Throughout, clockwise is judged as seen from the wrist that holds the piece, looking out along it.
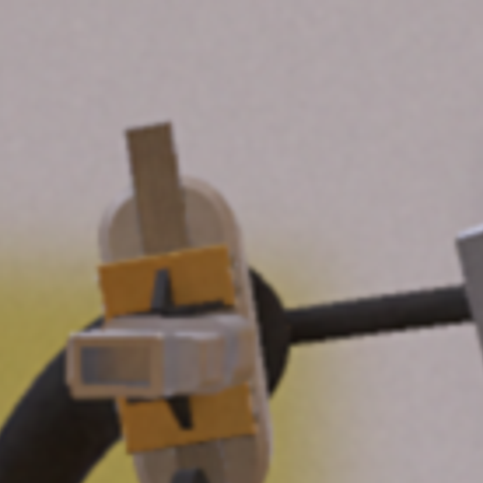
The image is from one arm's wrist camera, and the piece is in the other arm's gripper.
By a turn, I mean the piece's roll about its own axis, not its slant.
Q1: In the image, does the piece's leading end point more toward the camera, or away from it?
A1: Toward
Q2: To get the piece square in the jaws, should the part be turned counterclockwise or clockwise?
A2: Clockwise
